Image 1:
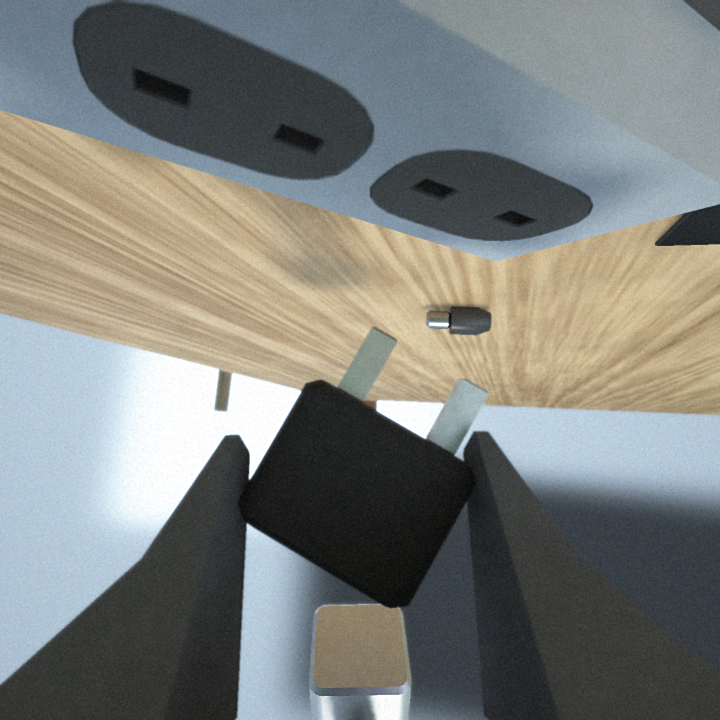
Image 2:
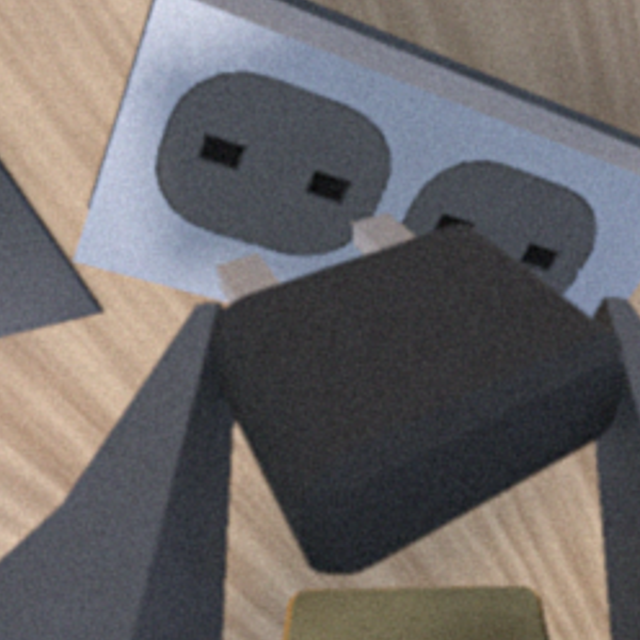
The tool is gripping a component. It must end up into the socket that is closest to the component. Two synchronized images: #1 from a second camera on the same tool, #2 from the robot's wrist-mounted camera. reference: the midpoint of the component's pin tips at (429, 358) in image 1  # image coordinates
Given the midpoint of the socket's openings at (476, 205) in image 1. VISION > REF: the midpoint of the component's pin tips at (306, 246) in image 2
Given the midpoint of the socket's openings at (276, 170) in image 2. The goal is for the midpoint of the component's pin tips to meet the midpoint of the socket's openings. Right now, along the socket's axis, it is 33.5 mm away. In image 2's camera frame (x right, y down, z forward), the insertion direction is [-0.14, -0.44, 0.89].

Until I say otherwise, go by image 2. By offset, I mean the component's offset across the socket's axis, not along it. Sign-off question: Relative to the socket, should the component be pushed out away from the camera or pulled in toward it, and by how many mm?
Out away from the camera, 3.4 mm
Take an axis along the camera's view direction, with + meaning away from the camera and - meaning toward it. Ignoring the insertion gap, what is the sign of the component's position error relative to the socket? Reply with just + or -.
-
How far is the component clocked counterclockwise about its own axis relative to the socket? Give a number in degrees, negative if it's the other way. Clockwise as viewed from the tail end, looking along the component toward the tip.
26
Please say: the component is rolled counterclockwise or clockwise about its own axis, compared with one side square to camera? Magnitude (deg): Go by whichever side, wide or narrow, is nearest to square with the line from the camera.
29 degrees clockwise
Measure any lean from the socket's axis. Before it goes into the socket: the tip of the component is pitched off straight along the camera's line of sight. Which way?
Away from the lens
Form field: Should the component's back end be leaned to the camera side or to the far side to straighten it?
The back end should be leaned 2° to the far side.
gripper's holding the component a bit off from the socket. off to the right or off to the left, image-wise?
to the right
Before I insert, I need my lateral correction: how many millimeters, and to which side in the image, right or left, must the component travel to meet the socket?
5.1 mm, left
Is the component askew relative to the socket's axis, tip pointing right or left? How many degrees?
22 degrees left
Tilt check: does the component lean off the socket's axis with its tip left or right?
Left
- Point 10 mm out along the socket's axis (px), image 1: (470, 251)
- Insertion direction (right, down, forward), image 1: [0.13, -0.99, 0.06]
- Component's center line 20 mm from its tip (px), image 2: (367, 316)
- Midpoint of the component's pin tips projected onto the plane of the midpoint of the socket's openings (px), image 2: (302, 154)
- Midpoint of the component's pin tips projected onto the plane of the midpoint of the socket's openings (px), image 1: (448, 207)
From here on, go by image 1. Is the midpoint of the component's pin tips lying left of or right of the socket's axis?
Left
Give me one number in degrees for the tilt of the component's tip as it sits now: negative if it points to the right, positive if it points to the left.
-22°
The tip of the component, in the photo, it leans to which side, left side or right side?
right
